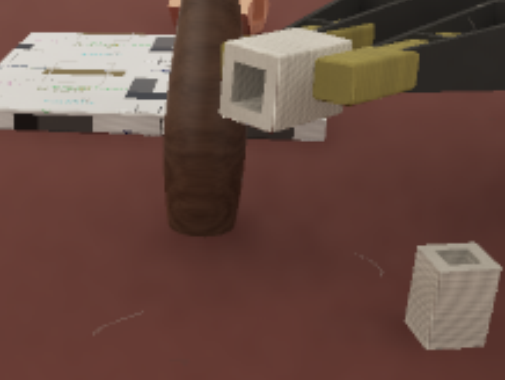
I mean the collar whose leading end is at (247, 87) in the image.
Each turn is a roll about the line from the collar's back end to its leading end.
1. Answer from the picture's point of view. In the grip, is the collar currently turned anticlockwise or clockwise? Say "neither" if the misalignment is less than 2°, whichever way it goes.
Clockwise

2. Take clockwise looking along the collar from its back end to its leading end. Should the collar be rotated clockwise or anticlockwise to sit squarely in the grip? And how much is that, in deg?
Clockwise, 4°

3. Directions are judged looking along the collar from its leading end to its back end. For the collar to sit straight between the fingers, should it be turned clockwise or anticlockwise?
Anticlockwise

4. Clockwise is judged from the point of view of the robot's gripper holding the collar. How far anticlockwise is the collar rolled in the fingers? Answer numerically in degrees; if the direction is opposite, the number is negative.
4
